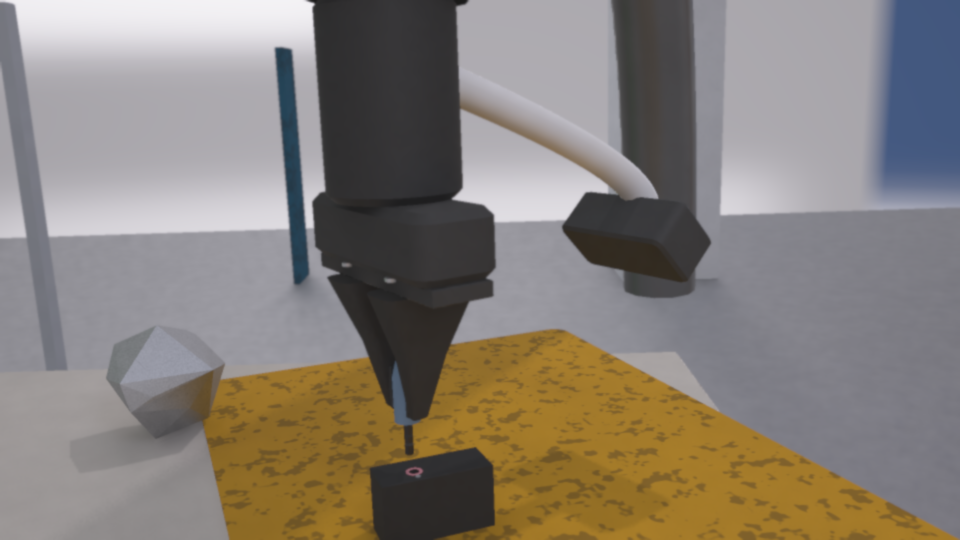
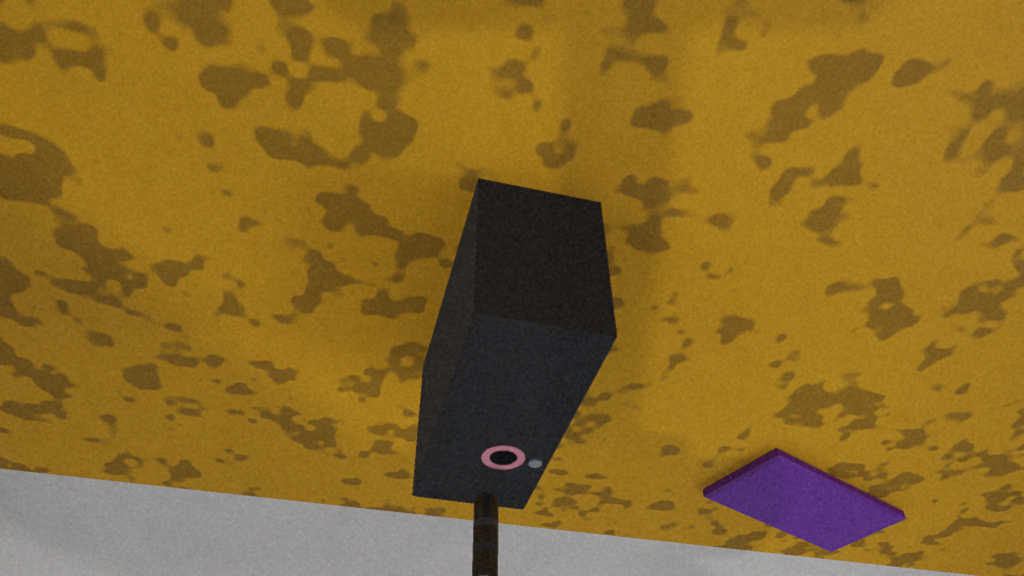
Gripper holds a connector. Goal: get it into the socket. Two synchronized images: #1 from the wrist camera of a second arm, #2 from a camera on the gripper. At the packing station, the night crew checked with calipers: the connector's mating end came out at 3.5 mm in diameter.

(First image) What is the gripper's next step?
Move the connector 1.4 mm to the right and 2.0 mm toward the viewer. Then slide it straight in.
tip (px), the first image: [409, 454]
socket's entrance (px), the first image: [414, 471]
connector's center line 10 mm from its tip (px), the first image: [408, 429]
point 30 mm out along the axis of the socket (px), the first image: [410, 397]
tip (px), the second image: [486, 496]
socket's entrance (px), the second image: [503, 457]
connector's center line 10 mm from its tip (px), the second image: [485, 563]
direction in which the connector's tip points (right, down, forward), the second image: [-0.01, -0.73, 0.69]
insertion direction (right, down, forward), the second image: [-0.01, -0.73, 0.69]
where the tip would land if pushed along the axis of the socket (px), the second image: [486, 458]
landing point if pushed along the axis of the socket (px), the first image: [410, 469]
